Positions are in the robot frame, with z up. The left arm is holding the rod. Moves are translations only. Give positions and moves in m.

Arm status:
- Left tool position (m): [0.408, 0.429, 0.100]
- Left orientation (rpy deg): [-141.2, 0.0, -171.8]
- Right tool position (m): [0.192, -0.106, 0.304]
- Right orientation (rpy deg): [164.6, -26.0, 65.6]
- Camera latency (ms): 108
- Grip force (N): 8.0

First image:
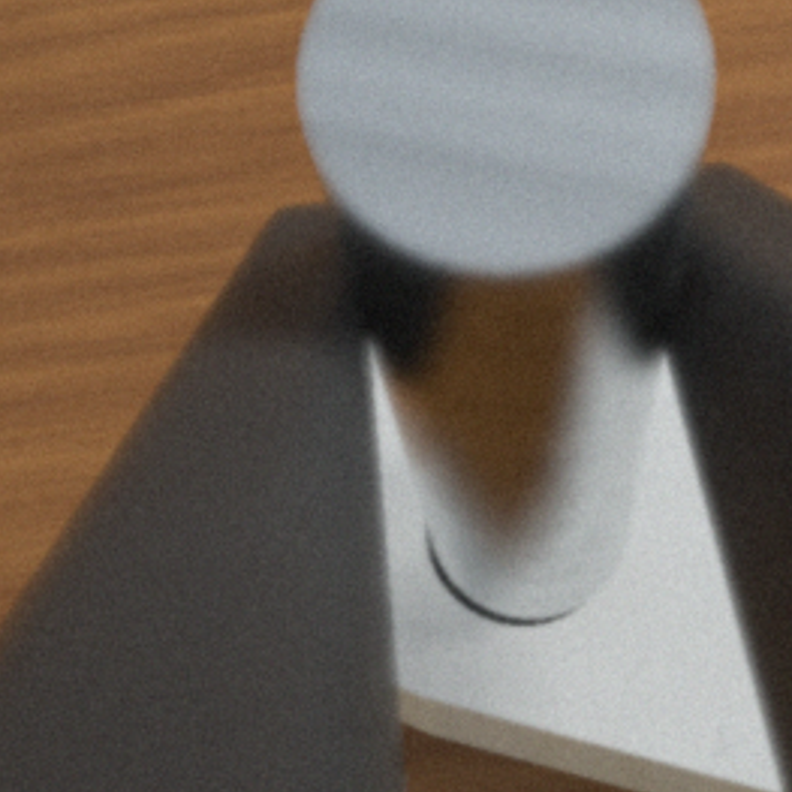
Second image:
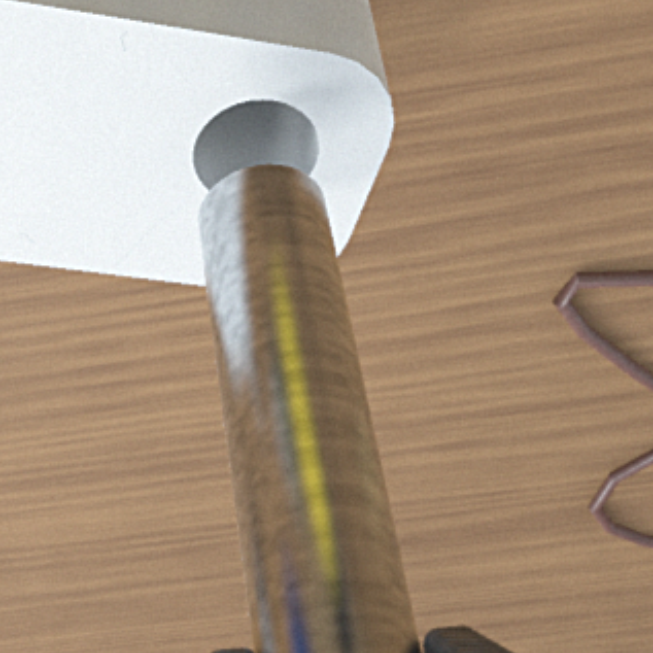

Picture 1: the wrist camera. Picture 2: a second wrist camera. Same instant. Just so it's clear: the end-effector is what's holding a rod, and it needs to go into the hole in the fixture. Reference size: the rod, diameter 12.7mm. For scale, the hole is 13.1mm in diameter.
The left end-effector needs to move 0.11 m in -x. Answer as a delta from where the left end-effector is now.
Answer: [-0.110, 0.000, 0.000]
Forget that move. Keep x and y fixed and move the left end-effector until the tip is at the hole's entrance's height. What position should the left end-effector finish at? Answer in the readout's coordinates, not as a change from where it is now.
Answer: [0.408, 0.429, 0.090]
